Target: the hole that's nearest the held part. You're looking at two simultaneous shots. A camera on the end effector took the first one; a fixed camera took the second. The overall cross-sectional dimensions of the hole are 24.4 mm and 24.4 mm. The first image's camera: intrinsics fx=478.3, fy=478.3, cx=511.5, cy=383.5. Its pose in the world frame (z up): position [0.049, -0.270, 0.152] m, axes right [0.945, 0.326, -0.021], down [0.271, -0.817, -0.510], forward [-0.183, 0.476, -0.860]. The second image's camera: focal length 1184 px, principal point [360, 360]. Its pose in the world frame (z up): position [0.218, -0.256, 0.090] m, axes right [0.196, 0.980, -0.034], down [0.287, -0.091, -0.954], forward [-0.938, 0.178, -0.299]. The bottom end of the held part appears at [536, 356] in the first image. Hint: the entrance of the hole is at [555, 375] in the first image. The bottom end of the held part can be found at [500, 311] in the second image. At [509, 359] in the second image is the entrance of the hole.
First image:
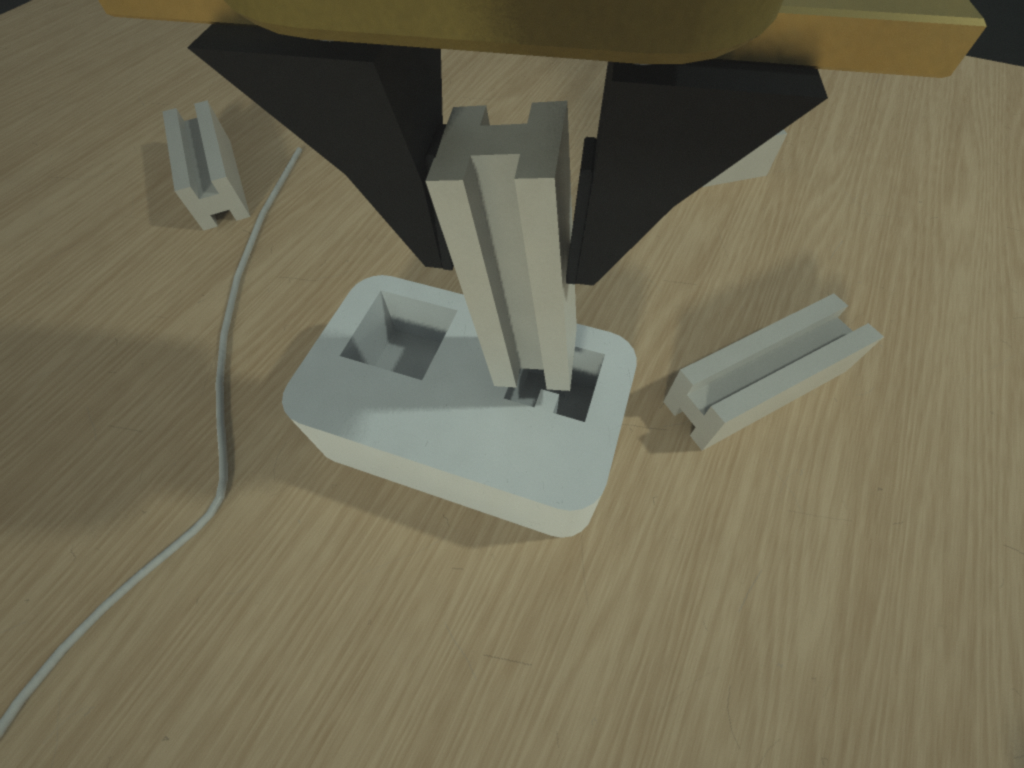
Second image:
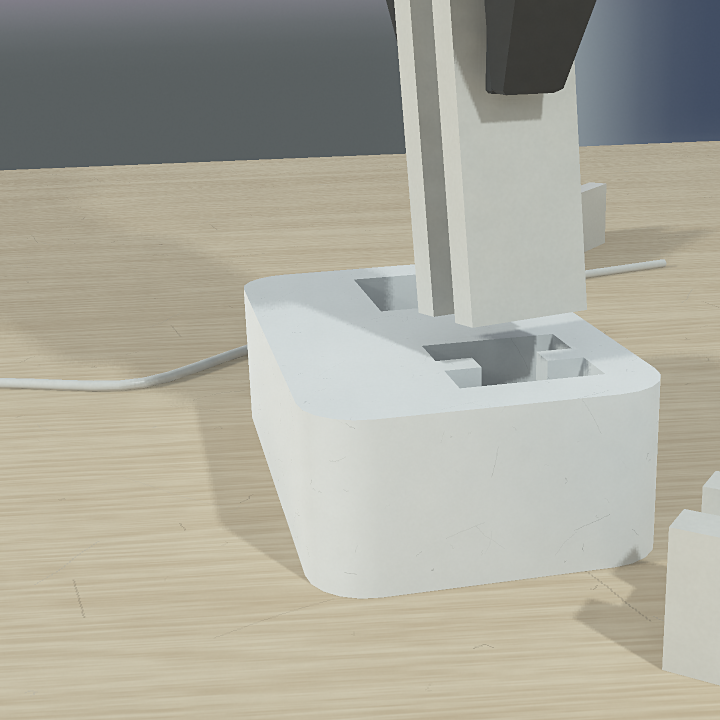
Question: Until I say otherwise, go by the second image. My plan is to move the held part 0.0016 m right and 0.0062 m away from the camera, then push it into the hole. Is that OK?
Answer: Not yet. That move goes the wrong way. Tilt the held part's top 3.7 degrees right and 5.7 degrees toward the camera, pivoting on its lower end. Turn it 10.3 degrees clockwise, as seen from its top. Shift the held part 0.0016 m right and 0.0062 m toward the camera. Then slide it straight in.
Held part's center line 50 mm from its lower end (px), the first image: [512, 217]
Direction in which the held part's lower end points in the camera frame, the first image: [0.14, 0.51, 0.85]
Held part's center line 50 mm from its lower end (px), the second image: [480, 12]
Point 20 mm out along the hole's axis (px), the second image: [509, 243]
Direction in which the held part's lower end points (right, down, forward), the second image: [0.09, 0.98, 0.19]
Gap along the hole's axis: 0.0068 m
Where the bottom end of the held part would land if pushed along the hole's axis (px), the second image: [500, 348]
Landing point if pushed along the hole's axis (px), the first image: [535, 369]
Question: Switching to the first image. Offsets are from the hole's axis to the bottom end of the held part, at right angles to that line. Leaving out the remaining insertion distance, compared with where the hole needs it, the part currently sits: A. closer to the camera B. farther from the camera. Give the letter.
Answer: B
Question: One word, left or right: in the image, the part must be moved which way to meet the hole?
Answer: right
